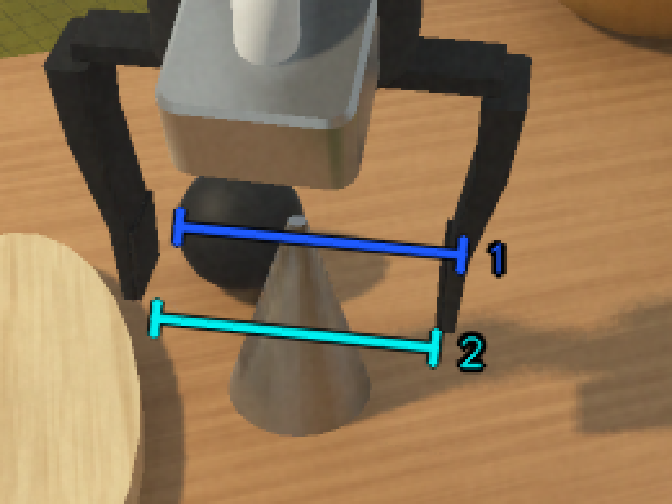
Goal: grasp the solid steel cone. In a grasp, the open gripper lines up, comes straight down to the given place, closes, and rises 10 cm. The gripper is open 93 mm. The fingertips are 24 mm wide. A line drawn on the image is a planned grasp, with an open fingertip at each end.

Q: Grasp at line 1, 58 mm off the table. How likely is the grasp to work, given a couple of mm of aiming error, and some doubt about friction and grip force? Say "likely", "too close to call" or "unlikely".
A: likely
